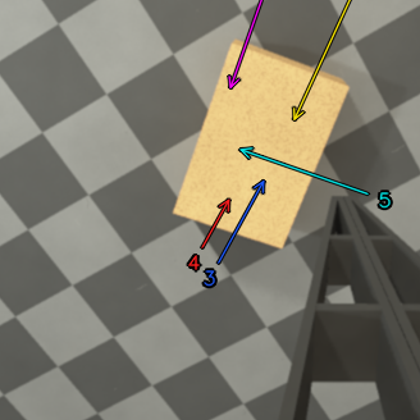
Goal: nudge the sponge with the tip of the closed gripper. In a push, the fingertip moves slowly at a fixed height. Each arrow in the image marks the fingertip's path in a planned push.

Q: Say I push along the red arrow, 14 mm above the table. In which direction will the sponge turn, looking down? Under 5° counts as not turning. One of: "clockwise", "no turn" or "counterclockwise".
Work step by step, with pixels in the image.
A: The push goes from [202, 247] to [228, 200].
In the image, it goes mostly up.
The center of mass is at [258, 144].
The push's line passes through the center of mass.
Pushing up, through the center of mass, slides it with almost no turn.
Answer: no turn
